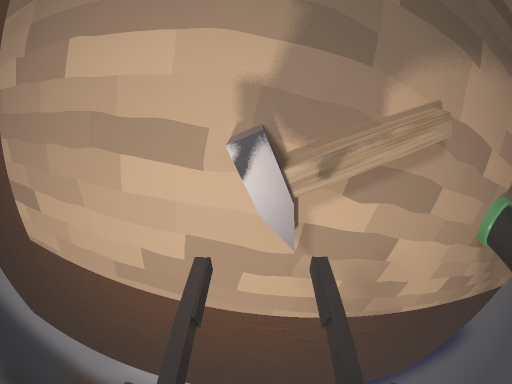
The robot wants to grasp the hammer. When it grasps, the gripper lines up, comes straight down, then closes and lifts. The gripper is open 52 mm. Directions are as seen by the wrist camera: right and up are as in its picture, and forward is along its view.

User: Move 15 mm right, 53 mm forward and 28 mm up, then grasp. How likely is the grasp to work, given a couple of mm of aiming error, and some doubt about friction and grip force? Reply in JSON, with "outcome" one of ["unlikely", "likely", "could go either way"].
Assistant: {"outcome": "could go either way"}

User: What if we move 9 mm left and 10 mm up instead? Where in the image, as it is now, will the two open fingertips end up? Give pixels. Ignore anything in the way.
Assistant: (195, 243) and (294, 244)

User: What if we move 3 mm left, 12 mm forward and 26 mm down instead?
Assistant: (213, 294) and (298, 295)

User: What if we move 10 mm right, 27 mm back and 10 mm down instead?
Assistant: (224, 306) and (345, 301)

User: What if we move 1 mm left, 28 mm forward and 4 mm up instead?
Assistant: (218, 244) and (298, 243)

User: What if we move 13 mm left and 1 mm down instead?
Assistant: (189, 262) and (286, 264)

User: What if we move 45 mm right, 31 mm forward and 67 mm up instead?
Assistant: (288, 147) and (359, 149)

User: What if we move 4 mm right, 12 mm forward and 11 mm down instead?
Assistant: (223, 274) and (311, 273)

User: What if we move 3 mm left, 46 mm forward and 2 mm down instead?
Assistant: (220, 245) and (291, 245)
